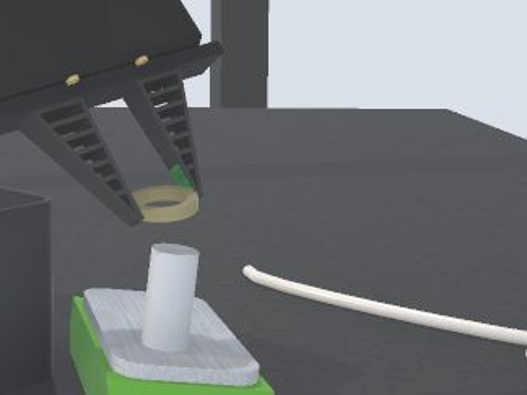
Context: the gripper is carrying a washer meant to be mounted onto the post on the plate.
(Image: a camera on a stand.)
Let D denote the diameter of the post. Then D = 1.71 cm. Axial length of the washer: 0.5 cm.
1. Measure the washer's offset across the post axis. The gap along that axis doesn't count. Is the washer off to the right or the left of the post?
It's off to the left.
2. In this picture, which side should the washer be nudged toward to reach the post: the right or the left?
It should be nudged toward the right.
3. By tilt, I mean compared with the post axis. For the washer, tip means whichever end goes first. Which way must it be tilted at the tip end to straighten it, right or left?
left
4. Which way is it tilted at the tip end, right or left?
right
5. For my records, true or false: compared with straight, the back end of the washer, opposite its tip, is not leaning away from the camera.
True
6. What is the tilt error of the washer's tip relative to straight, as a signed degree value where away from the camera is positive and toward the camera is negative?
+11°
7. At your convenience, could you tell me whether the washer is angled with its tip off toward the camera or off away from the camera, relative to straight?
Away
